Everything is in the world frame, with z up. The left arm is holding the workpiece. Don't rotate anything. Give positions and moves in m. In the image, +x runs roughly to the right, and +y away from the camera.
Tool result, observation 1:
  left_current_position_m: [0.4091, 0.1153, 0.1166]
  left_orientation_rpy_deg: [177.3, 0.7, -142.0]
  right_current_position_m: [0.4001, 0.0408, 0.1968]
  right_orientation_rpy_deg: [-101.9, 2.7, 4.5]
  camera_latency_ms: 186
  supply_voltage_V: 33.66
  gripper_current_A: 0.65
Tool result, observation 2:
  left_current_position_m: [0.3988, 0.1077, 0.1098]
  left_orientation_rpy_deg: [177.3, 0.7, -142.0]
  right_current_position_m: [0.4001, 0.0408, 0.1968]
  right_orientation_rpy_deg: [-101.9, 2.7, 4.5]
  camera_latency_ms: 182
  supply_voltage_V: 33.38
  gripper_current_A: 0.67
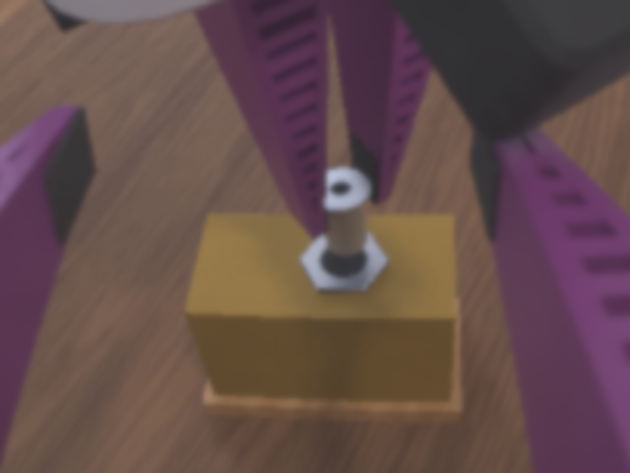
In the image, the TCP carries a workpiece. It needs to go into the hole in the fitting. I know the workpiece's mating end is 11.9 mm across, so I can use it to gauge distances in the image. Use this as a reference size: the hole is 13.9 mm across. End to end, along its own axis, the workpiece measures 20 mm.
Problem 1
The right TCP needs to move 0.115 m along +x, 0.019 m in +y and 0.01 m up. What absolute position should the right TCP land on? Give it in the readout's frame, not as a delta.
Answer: [0.5151, 0.0598, 0.2068]
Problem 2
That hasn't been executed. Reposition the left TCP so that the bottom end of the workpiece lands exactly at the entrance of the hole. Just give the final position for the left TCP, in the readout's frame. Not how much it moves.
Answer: [0.3974, 0.1075, 0.1016]
